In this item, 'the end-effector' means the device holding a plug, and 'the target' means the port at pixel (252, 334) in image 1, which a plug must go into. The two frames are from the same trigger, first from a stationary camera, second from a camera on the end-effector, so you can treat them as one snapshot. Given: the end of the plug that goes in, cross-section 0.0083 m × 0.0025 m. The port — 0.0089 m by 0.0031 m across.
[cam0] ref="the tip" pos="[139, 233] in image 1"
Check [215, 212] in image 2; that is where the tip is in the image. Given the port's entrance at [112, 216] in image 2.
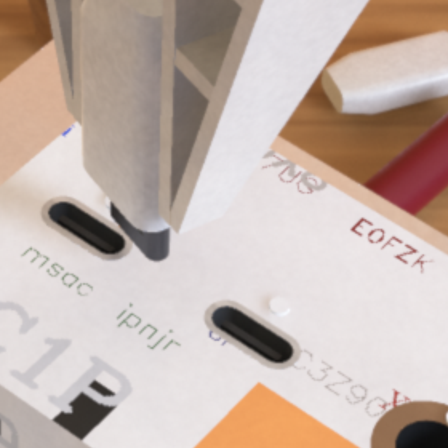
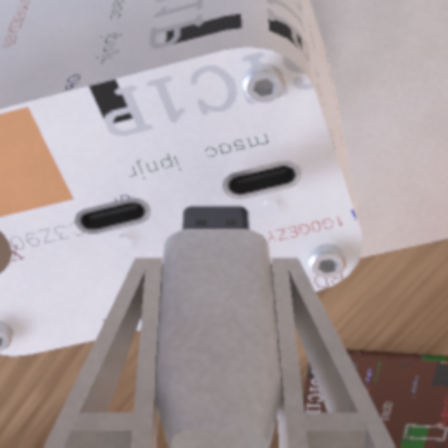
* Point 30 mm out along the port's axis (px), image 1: [285, 113]
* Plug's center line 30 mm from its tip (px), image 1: [143, 7]
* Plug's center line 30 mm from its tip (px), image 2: [218, 420]
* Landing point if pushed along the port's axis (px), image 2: [215, 192]
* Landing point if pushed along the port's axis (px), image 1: [137, 258]
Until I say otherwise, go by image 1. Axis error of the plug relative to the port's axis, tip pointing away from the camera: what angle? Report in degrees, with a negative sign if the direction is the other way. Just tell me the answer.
+1
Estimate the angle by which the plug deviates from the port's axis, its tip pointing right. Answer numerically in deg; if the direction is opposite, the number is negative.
+3
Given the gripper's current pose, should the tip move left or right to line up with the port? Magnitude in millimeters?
Right, 11.8 mm
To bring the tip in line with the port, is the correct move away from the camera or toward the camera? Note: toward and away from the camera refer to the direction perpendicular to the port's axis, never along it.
Toward
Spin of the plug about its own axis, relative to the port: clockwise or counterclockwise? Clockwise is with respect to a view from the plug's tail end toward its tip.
Clockwise
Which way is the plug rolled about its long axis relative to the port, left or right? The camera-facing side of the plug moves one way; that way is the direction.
Left
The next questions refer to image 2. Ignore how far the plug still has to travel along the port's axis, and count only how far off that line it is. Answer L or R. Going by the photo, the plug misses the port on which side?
R
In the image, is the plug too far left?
No
